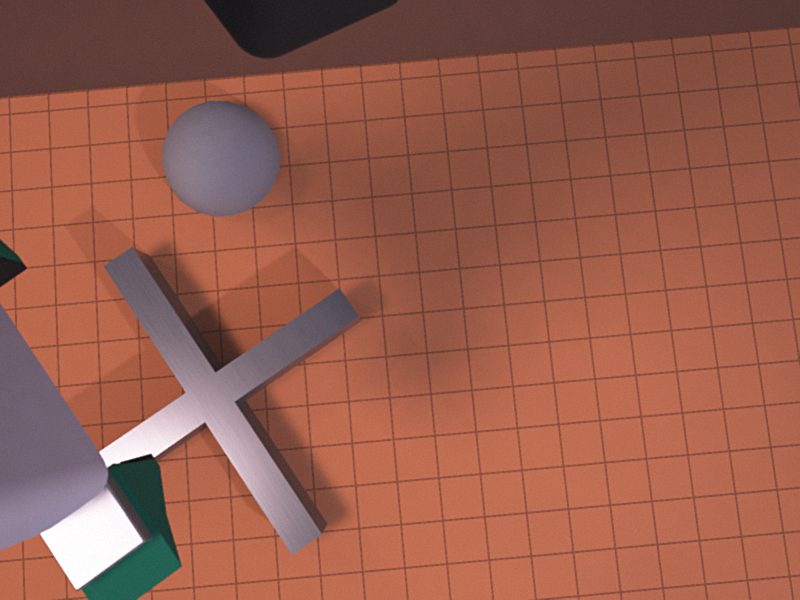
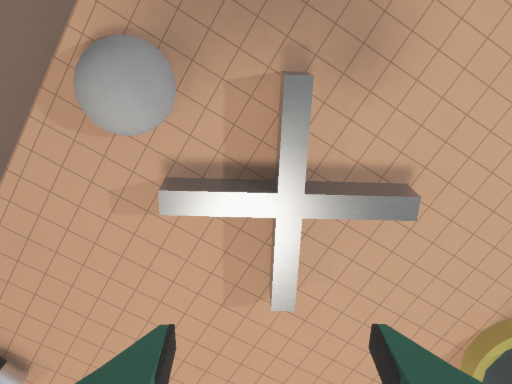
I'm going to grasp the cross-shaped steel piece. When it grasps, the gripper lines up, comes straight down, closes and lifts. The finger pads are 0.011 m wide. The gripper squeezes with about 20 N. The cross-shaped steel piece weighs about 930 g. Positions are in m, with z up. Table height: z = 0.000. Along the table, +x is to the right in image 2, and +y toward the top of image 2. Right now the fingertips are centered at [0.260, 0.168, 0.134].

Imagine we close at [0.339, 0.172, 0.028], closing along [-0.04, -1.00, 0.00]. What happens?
The fingers miss it, and close on air.
